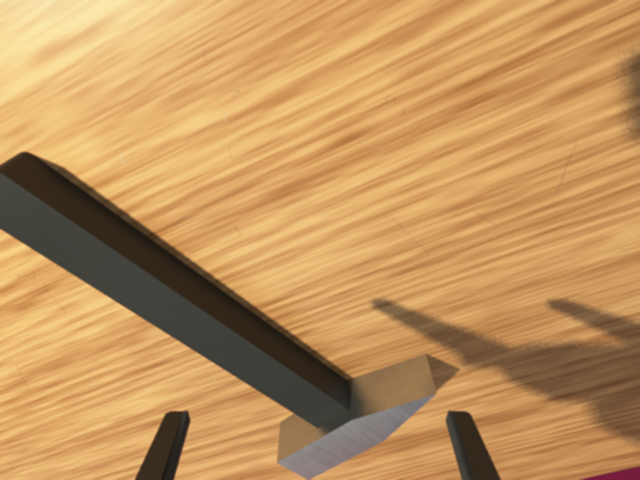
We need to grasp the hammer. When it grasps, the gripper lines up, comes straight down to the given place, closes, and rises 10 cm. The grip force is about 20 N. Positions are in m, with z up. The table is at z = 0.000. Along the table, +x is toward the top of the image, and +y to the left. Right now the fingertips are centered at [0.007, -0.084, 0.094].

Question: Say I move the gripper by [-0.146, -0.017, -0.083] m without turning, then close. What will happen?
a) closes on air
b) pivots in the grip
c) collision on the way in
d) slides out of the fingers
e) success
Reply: c
